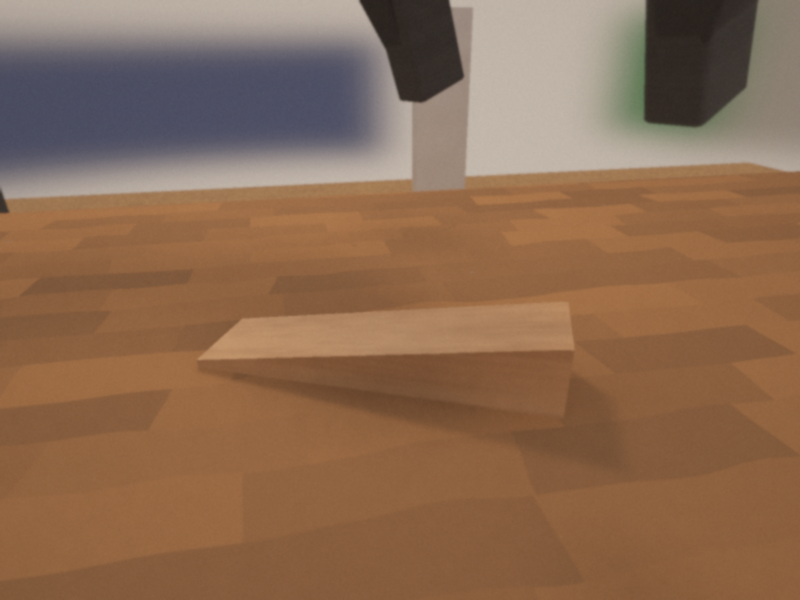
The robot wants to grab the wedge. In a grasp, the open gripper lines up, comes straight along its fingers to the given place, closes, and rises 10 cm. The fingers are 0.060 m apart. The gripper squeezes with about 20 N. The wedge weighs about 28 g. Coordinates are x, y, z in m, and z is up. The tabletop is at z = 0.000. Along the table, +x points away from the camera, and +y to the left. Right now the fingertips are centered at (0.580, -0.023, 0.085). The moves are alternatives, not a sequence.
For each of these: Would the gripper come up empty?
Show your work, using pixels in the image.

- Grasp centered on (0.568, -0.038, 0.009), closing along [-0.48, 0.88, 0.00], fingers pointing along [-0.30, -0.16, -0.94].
Open fingertips: (484, 434) and (645, 368)
Their height above the table: 0.009 m
Way in: clear.
The fingers overlap it by 0.017 m from their tips.
They meet a corner or a slope.
That's too steep for friction to hold.
Answer: Yes

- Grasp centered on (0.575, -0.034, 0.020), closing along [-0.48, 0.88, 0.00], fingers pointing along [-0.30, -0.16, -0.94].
Open fingertips: (465, 380) and (627, 324)
Their height above the table: 0.020 m
Way in: clear.
The fingers overlap it by 0.006 m from their tips.
They meet a corner or a slope.
That's too steep for friction to hold.
Answer: Yes

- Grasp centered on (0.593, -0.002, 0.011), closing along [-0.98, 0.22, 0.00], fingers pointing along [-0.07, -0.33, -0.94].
Open fingertips: (418, 401) and (448, 303)
Their height above the table: 0.011 m
Way in: clear.
The fingers overlap it by 0.006 m from their tips.
Width at the pads: 0.030 m
Once gripped, the pads press on it head-on.
Weight: about 28 g
Center of mass: (423, 350)
The pads can hold that.
Answer: No

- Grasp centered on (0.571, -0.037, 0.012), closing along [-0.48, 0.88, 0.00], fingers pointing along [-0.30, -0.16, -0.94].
Open fingertips: (478, 415) and (639, 353)
Their height above the table: 0.012 m
Way in: clear.
The fingers overlap it by 0.014 m from their tips.
They meet a corner or a slope.
That's too steep for friction to hold.
Answer: Yes

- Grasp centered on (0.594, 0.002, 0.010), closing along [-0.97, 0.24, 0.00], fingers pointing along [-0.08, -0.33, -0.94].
Open fingertips: (398, 403) and (438, 306)
Their height above the table: 0.010 m
Way in: clear.
The fingers overlap it by 0.007 m from their tips.
Width at the pads: 0.029 m
Once gripped, the pads press on it head-on.
Weight: about 28 g
Center of mass: (423, 350)
The pads can hold that.
Answer: No

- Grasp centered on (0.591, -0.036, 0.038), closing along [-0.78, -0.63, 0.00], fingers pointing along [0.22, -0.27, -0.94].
Open fingertips: (479, 243) and (656, 303)
Their height above the table: 0.038 m
Way in: clear.
Between the pads: nothing. They close 0.013 m short of it.
Answer: Yes

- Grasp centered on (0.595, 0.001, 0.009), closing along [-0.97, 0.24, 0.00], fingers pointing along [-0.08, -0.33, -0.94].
Open fingertips: (402, 403) and (440, 307)
Their height above the table: 0.009 m
Way in: clear.
The fingers overlap it by 0.008 m from their tips.
Width at the pads: 0.030 m
Once gripped, the pads press on it head-on.
Weight: about 28 g
Center of mass: (423, 350)
The pads can hold that.
Answer: No

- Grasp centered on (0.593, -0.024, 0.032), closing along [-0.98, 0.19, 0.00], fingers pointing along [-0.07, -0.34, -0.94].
Open fingertips: (510, 334) and (510, 251)
Their height above the table: 0.032 m
Way in: clear.
Between the pads: nothing. They close 0.010 m short of it.
Answer: Yes
